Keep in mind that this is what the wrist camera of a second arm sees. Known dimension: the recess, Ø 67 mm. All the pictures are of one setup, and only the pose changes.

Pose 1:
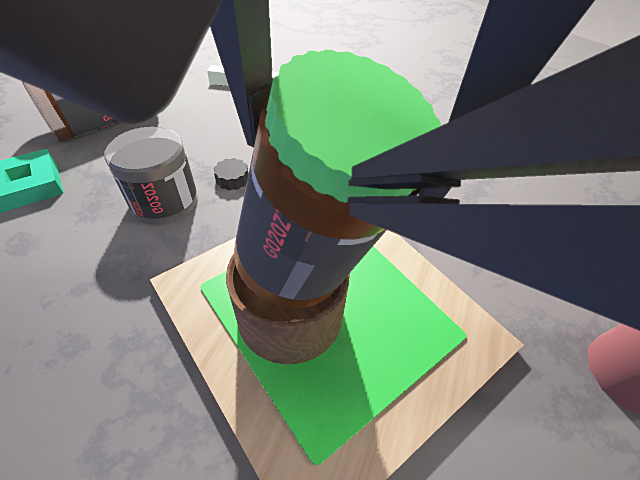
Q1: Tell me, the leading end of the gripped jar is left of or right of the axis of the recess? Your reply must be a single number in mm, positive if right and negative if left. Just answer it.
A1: 2
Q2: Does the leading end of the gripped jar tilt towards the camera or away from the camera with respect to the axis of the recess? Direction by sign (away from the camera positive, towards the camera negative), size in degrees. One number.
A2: 10.9
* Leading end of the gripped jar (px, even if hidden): (290, 255)
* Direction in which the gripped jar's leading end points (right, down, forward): [-0.29, 0.48, 0.83]
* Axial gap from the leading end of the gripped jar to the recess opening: 12 mm

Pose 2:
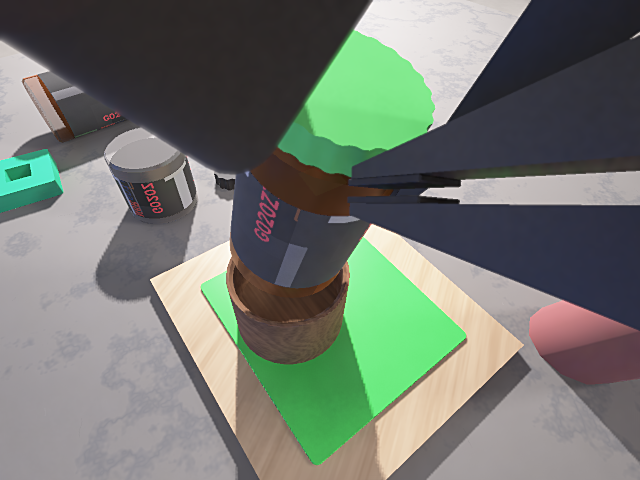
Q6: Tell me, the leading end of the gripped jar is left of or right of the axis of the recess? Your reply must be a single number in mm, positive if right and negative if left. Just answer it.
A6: 0
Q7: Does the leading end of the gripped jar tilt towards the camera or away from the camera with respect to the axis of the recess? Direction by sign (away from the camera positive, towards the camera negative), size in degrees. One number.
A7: 9.6
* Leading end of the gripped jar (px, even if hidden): (287, 245)
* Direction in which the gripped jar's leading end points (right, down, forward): [-0.25, 0.51, 0.82]
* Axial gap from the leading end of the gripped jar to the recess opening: 19 mm

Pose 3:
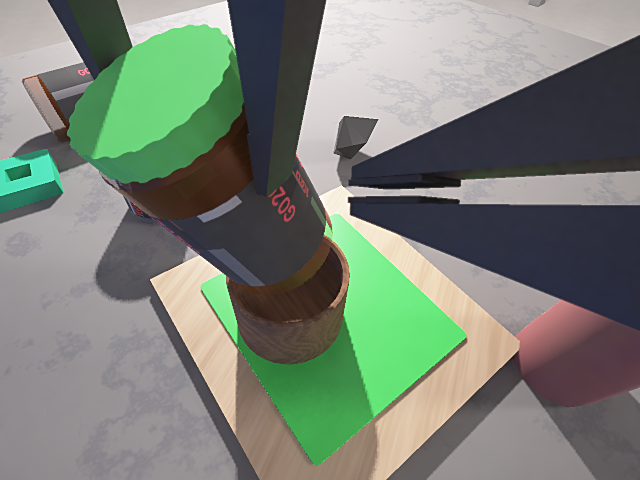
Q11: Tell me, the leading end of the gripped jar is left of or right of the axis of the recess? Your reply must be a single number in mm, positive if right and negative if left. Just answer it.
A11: -5
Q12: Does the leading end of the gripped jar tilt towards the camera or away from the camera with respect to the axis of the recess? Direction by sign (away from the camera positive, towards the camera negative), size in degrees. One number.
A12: 7.8
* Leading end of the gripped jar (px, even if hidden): (279, 242)
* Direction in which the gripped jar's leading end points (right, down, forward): [0.30, 0.48, 0.82]
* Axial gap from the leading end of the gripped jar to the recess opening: 20 mm

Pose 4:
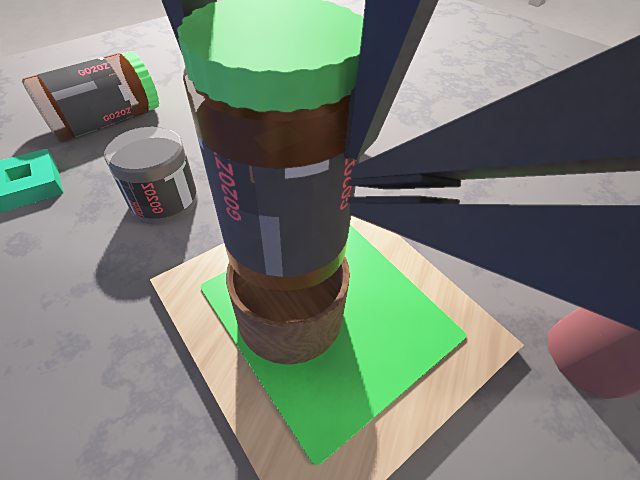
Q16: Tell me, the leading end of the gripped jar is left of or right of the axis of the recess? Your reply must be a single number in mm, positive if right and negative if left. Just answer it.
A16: 0
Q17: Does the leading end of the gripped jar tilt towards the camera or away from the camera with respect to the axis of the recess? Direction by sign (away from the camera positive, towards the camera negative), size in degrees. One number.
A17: 0.0
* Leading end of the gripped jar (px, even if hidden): (287, 242)
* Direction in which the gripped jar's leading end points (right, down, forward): [-0.04, 0.64, 0.76]
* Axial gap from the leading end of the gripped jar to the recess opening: 26 mm

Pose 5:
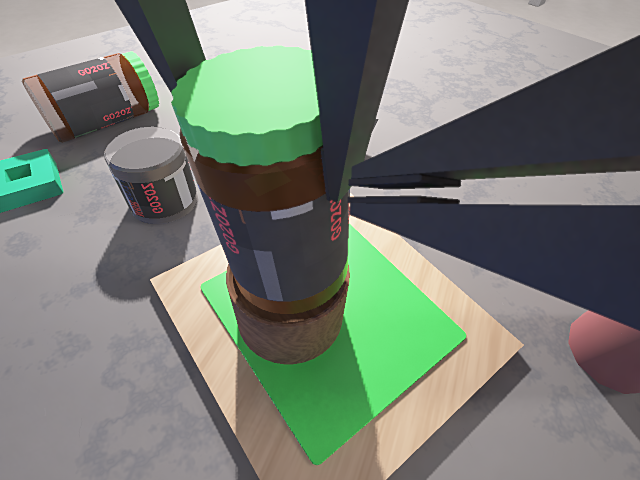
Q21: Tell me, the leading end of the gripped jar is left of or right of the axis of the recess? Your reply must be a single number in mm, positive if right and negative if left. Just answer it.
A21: 2
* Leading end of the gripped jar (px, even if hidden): (291, 265)
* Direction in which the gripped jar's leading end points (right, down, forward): [0.04, 0.64, 0.77]
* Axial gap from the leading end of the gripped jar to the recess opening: 9 mm

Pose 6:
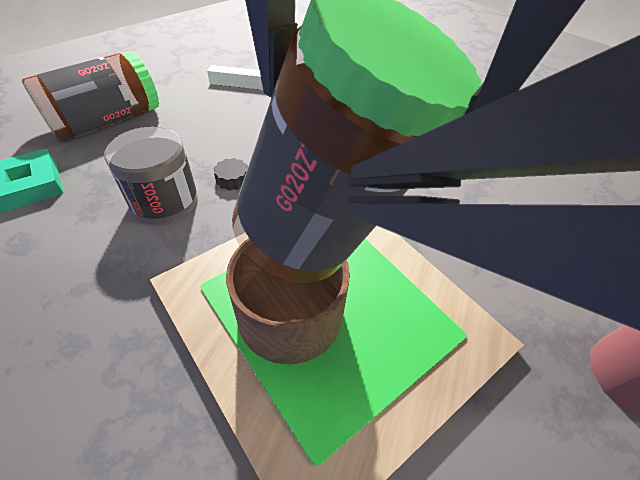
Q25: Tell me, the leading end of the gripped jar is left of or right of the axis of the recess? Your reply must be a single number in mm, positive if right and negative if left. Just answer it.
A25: 3
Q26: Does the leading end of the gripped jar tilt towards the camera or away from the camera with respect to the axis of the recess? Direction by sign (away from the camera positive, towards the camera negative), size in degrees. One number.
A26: 6.6
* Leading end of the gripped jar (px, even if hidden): (291, 230)
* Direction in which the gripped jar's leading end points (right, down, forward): [-0.38, 0.53, 0.76]
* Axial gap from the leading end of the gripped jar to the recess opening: 33 mm

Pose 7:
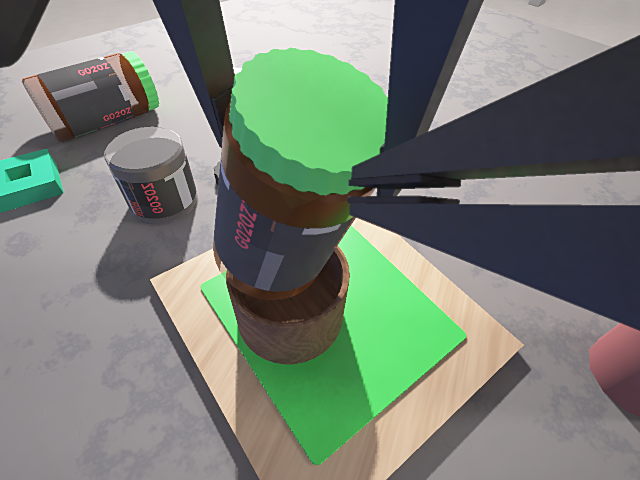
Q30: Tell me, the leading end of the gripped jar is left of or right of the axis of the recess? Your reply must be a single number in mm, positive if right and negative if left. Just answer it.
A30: -10
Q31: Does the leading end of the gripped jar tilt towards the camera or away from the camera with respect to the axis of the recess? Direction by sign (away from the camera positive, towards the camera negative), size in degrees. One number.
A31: 10.9
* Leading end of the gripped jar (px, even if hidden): (269, 249)
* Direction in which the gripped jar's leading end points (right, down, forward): [-0.28, 0.49, 0.82]
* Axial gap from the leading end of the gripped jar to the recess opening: 9 mm

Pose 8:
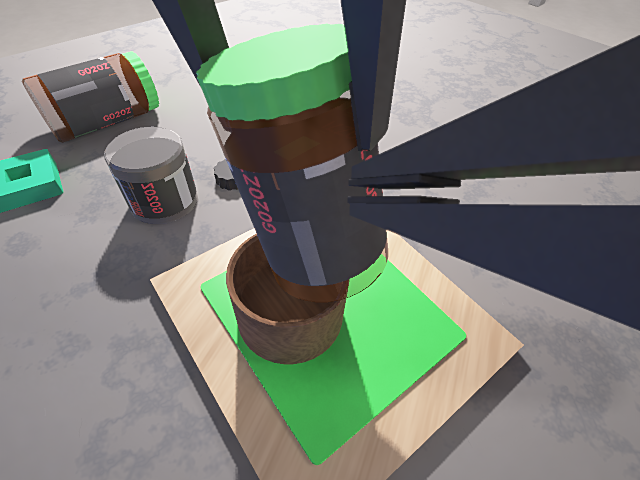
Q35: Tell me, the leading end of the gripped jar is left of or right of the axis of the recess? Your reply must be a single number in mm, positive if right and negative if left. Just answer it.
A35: 24
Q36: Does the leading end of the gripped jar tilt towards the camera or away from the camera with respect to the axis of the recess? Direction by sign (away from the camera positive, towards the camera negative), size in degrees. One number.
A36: -7.7
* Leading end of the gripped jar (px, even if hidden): (330, 257)
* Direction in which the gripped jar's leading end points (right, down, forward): [0.19, 0.73, 0.66]
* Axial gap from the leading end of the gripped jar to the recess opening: 18 mm
